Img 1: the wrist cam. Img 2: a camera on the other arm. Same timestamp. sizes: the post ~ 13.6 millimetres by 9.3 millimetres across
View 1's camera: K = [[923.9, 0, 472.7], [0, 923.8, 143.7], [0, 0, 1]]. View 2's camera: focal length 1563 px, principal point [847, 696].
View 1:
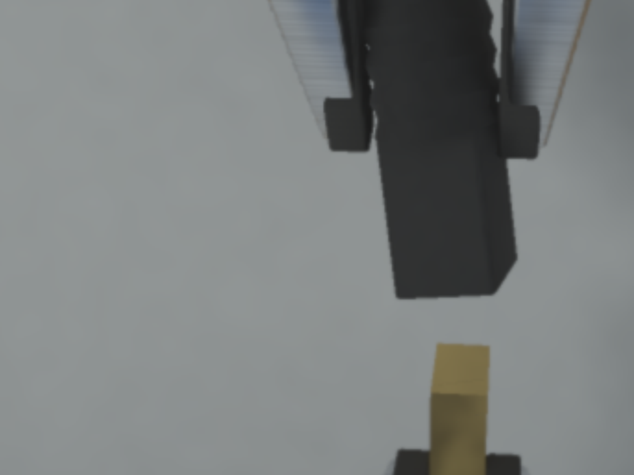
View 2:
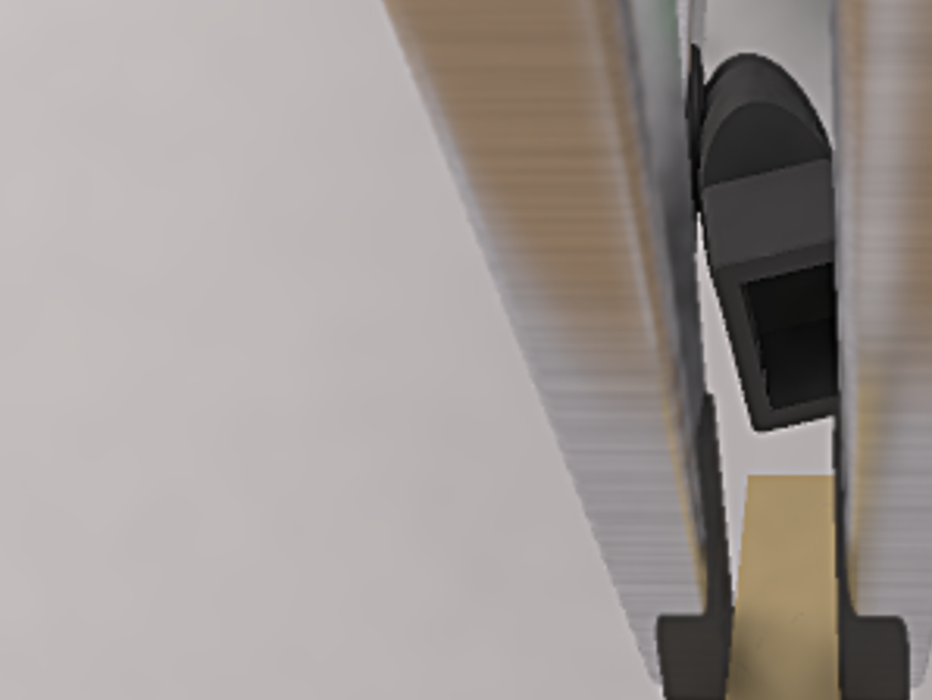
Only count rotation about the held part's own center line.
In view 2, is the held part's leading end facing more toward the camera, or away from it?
Toward
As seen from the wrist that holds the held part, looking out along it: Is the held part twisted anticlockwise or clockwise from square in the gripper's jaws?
Clockwise
